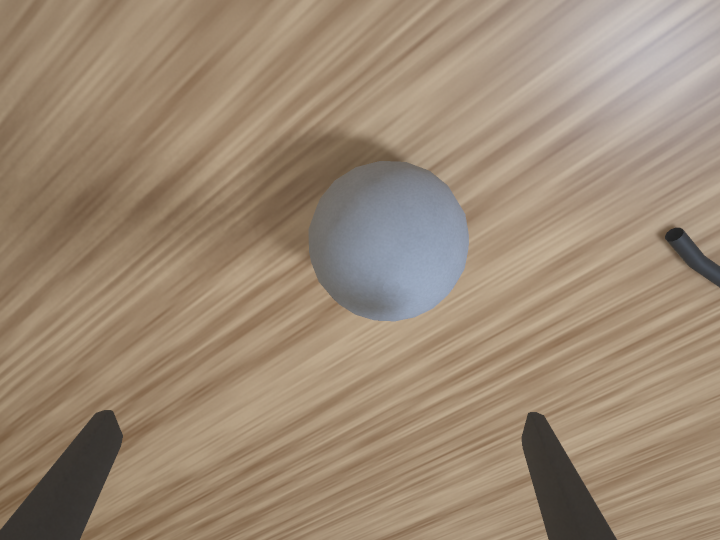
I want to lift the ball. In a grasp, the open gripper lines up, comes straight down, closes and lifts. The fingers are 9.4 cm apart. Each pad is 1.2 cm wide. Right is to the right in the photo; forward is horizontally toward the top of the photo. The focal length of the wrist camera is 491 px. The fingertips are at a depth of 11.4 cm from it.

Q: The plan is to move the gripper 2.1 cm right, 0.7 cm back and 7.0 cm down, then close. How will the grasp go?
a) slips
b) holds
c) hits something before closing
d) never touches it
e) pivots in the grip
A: a

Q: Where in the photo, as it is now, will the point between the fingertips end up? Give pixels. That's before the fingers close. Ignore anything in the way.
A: (395, 279)

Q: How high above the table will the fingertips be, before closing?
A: 2.3 cm
